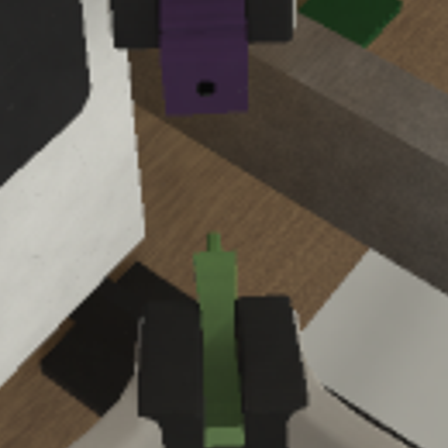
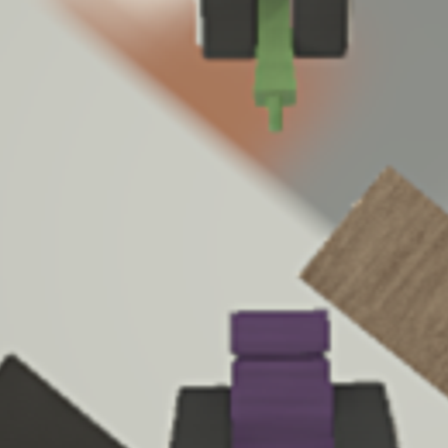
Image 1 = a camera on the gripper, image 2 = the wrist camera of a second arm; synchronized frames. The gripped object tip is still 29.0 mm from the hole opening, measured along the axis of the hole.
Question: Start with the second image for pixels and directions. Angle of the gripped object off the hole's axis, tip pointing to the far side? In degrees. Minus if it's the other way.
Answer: 0
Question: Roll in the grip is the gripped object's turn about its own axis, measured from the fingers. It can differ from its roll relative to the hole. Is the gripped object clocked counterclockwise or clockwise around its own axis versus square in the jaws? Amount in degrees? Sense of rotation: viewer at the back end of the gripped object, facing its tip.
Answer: Unclear from this view: somewhere between 12° clockwise and 55° counterclockwise. I'd look again from closer, or from another side.
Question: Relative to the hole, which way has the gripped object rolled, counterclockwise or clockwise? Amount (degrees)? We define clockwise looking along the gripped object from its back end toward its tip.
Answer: Hard to tell from this view: somewhere between 36° clockwise and 31° counterclockwise. A closer look or another angle would help.
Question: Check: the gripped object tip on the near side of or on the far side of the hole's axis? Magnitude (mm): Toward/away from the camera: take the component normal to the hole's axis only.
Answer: 0.0 mm
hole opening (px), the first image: [205, 88]
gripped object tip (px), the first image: [213, 235]
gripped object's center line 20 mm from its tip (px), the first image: [219, 350]
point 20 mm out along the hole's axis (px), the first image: [210, 187]
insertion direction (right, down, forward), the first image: [-0.07, -0.85, 0.52]
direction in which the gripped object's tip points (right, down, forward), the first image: [-0.07, -0.85, 0.52]
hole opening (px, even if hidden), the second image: [279, 313]
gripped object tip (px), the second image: [275, 131]
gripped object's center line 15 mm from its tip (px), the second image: [274, 41]
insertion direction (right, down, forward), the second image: [0.03, 0.99, -0.11]
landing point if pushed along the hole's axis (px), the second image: [279, 313]
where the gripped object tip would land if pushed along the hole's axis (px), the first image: [205, 88]
